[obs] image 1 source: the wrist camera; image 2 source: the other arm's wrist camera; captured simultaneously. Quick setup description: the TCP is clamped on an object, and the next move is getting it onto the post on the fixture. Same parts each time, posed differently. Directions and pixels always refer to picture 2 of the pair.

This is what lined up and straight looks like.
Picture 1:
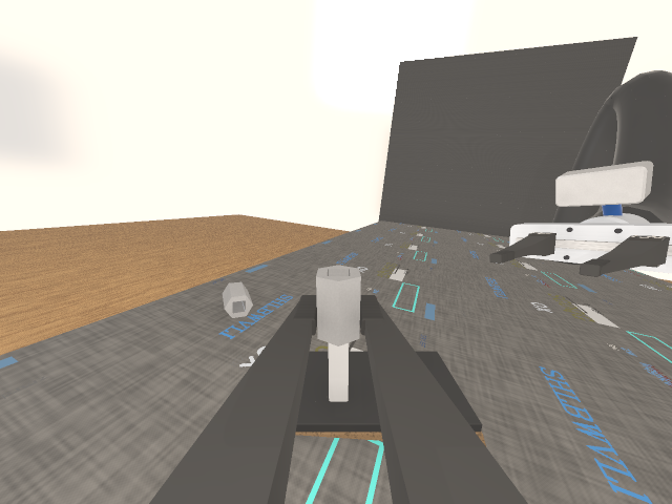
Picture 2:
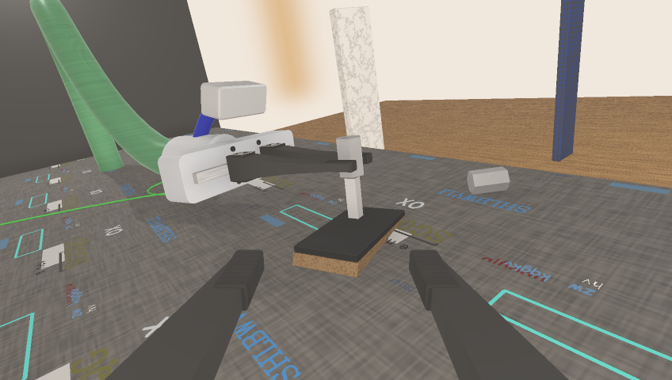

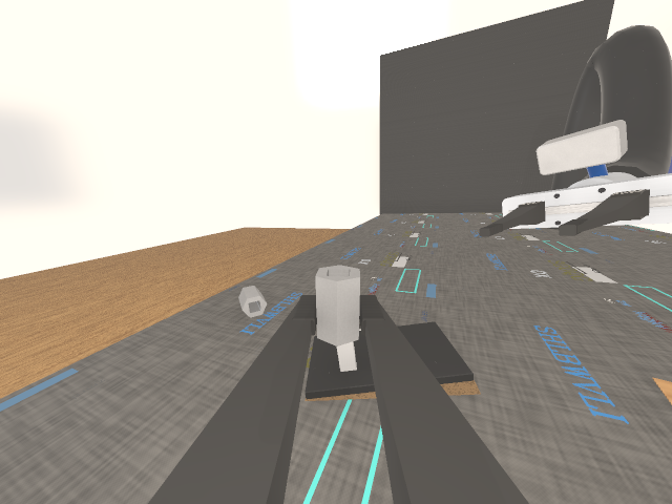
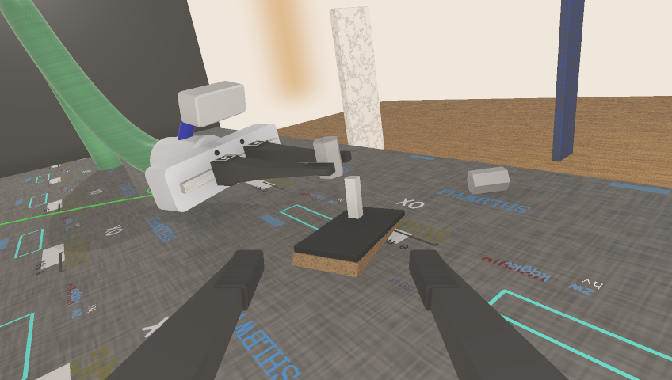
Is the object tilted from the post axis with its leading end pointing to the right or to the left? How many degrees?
4° right
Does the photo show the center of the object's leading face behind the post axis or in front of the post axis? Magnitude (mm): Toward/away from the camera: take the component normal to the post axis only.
10.6 mm behind
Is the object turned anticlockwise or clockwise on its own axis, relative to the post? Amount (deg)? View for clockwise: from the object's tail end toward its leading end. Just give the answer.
4° clockwise
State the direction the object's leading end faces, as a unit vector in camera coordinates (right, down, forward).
[0.17, 0.91, 0.38]

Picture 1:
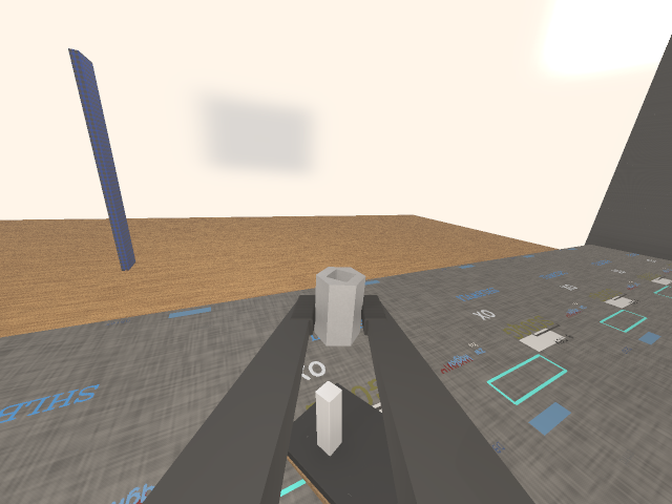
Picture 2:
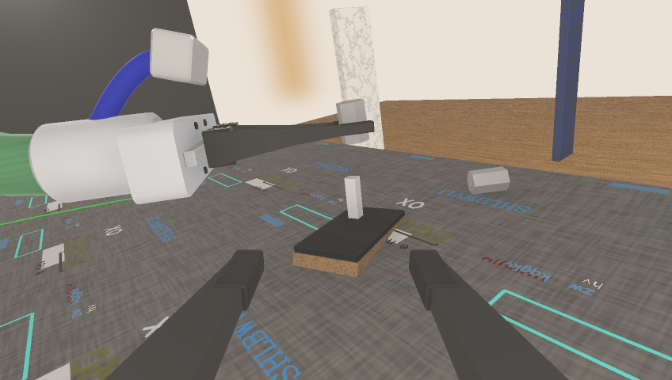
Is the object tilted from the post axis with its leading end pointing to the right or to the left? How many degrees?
4° right
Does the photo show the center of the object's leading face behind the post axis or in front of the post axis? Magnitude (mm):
3.0 mm in front
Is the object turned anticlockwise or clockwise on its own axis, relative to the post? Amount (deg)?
14° anticlockwise
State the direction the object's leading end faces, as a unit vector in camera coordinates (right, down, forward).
[0.17, 0.93, 0.34]

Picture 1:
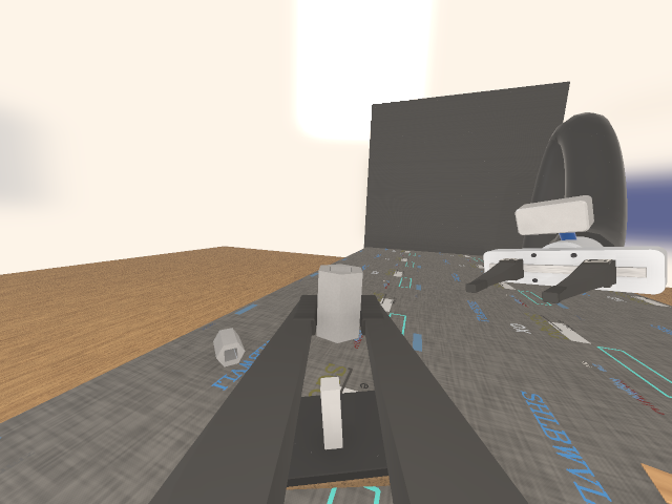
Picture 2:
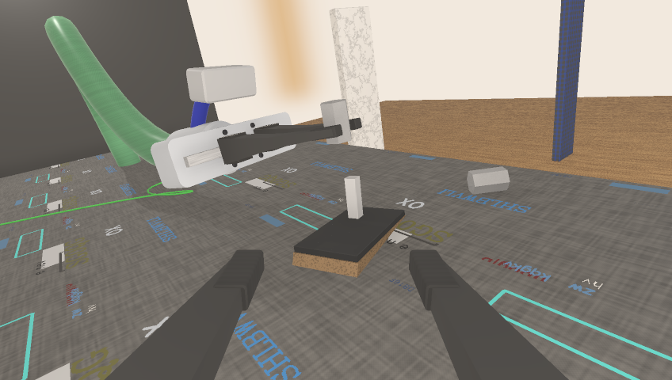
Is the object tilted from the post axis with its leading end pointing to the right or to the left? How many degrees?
3° right
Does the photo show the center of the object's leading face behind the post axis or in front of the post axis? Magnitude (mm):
2.0 mm in front
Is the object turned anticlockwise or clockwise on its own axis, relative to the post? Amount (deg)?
4° clockwise
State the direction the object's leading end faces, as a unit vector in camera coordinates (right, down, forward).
[0.16, 0.93, 0.34]

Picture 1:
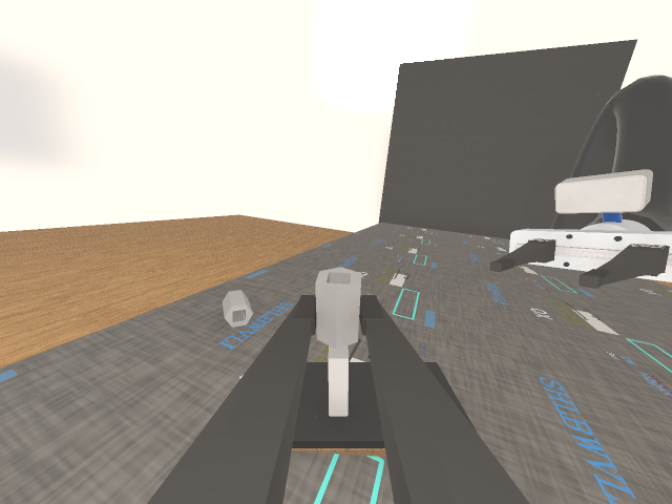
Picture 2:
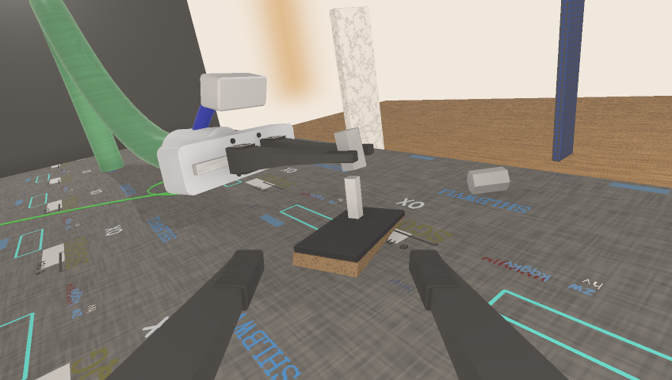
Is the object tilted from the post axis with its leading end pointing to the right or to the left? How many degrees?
7° right
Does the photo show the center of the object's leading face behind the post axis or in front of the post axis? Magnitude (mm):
1.5 mm in front
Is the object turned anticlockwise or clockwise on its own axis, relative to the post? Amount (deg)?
5° clockwise
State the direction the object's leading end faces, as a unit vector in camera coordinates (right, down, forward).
[0.23, 0.95, 0.21]

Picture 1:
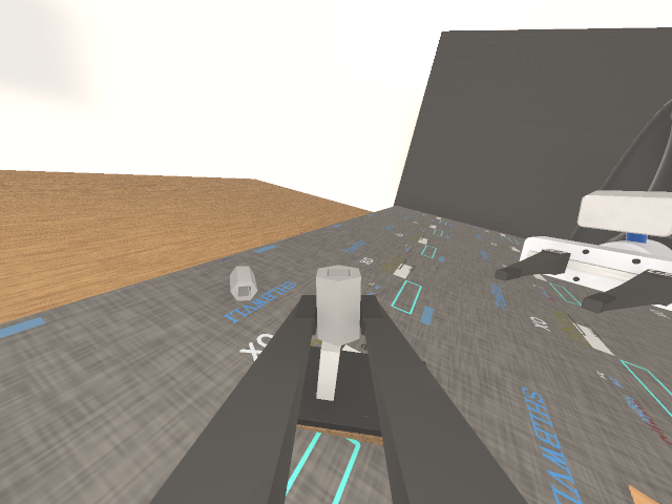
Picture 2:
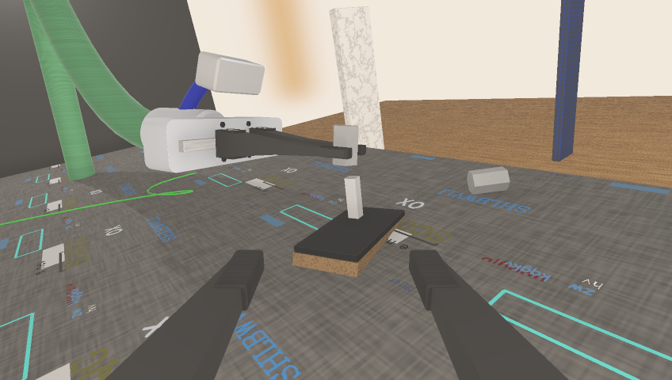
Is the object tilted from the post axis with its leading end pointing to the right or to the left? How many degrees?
8° left
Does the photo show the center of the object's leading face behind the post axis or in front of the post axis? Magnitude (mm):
0.4 mm in front
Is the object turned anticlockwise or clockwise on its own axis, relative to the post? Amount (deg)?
4° anticlockwise
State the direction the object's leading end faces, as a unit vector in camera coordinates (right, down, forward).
[-0.03, 0.97, 0.23]
